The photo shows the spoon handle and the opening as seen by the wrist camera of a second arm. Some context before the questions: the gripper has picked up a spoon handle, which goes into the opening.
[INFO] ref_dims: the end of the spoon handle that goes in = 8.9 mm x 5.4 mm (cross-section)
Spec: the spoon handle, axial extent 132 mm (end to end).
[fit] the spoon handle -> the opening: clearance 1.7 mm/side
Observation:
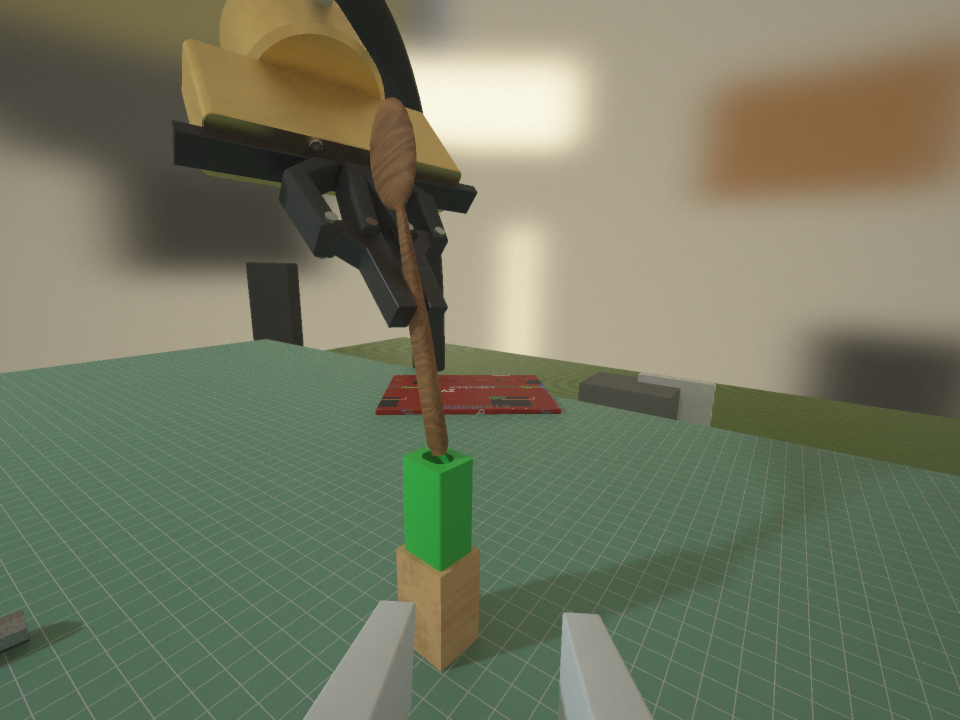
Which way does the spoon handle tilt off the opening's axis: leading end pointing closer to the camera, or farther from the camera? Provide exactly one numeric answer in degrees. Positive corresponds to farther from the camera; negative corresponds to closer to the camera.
-19

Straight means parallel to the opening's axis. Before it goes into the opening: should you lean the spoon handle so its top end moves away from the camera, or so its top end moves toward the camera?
toward

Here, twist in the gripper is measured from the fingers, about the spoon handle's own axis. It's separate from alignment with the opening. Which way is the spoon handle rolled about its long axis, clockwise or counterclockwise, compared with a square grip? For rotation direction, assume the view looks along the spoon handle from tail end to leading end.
Counterclockwise

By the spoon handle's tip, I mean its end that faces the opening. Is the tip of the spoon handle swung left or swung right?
It's swung right.

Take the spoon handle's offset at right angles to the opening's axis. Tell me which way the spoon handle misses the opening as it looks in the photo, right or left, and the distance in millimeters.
Right, 0.7 millimeters

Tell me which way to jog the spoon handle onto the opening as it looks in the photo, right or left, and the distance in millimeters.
Left, 0.7 millimeters

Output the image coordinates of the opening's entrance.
(437, 457)

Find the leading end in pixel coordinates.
(439, 455)

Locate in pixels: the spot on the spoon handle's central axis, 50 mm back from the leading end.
(417, 316)

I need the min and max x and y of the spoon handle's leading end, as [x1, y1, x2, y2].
[433, 454, 446, 456]

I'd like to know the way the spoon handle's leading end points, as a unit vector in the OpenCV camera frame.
[0.17, 0.98, -0.08]

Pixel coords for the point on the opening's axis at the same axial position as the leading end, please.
(437, 454)

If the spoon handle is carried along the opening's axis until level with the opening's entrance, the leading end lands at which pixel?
(439, 457)
